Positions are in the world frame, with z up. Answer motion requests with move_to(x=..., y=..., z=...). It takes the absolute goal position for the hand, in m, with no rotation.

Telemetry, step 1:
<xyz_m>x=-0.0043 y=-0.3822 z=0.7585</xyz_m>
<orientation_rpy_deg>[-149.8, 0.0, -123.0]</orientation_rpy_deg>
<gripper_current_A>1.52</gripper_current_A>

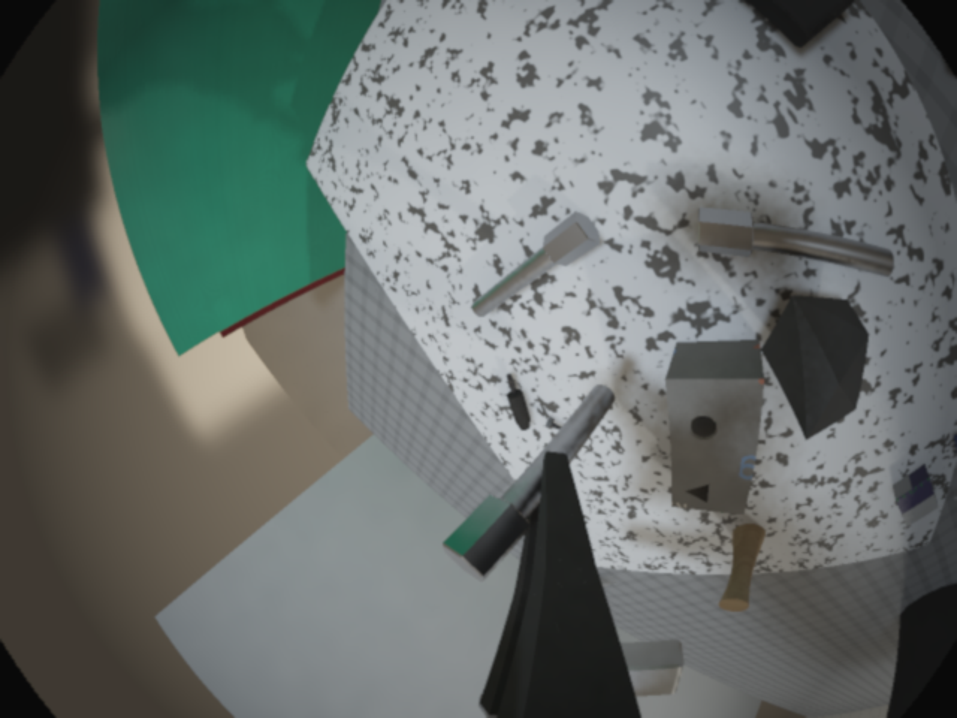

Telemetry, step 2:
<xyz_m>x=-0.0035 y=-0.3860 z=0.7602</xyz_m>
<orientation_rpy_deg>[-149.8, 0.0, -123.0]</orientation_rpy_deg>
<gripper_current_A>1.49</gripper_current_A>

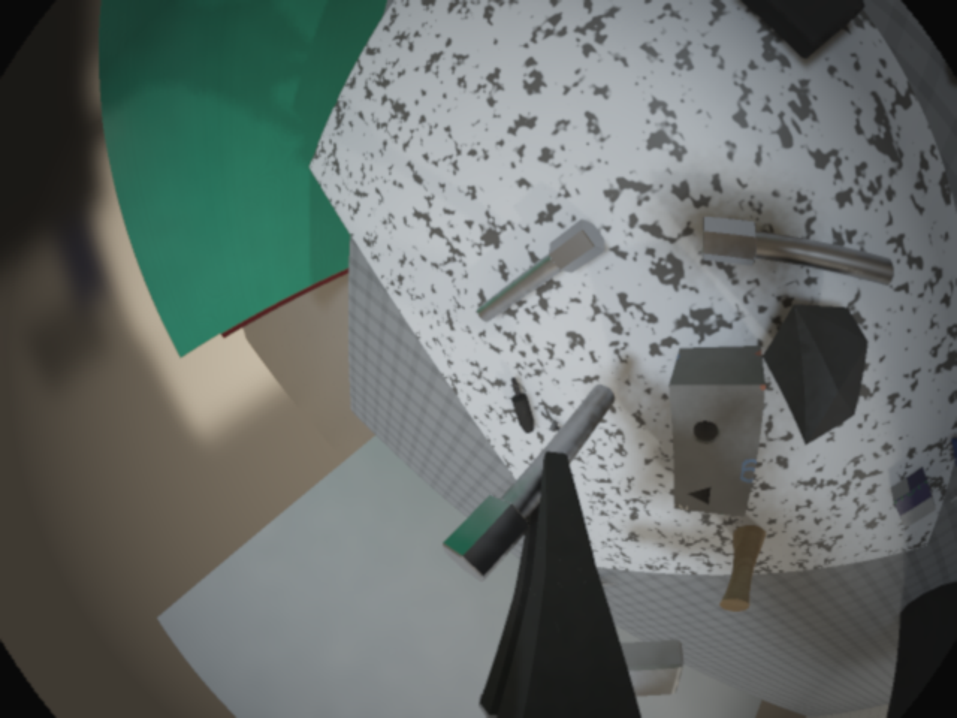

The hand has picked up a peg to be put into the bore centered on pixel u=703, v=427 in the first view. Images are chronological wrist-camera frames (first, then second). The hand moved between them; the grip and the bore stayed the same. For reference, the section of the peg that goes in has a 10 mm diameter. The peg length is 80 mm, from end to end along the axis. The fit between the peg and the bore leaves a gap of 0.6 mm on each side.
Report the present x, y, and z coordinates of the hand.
x=-0.0035 y=-0.3860 z=0.7602
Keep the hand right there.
move_to(x=-0.0035, y=-0.3860, z=0.7602)
